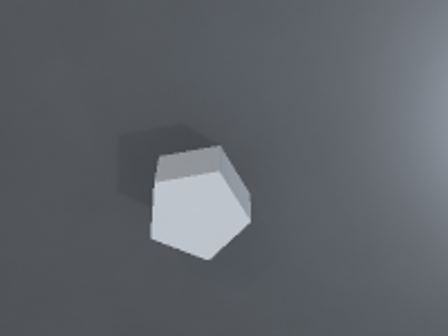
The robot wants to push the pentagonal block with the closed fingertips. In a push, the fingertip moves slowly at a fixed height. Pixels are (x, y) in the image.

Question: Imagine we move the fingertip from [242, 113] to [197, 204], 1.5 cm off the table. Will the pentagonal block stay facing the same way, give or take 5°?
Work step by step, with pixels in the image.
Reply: In the image, it goes mostly down.
The center of mass is at [197, 201].
The push's line passes through the center of mass.
Pushing down, through the center of mass, slides it with almost no turn.
Answer: Yes
